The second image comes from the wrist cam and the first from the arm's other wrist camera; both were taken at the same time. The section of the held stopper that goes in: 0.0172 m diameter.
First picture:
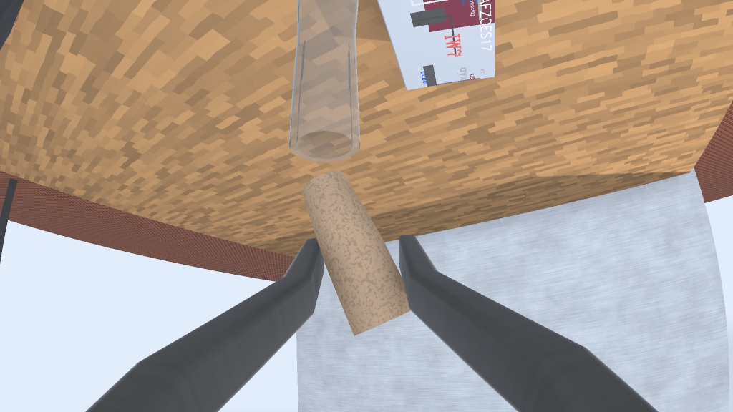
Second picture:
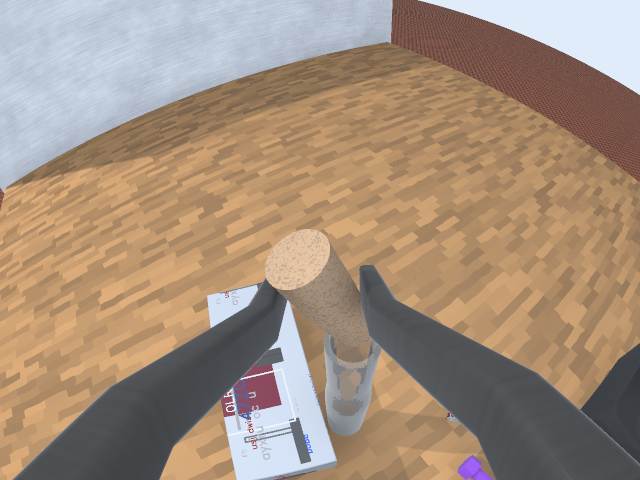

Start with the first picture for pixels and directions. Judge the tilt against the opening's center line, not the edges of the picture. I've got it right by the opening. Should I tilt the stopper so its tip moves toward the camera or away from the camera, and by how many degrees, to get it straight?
Tip toward the camera, 3°
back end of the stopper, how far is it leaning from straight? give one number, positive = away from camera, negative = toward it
-3°
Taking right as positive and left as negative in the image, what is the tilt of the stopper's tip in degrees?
-22°
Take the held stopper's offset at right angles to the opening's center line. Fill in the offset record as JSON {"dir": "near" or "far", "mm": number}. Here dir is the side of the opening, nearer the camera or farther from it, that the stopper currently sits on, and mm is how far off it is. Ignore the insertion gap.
{"dir": "near", "mm": 1.4}
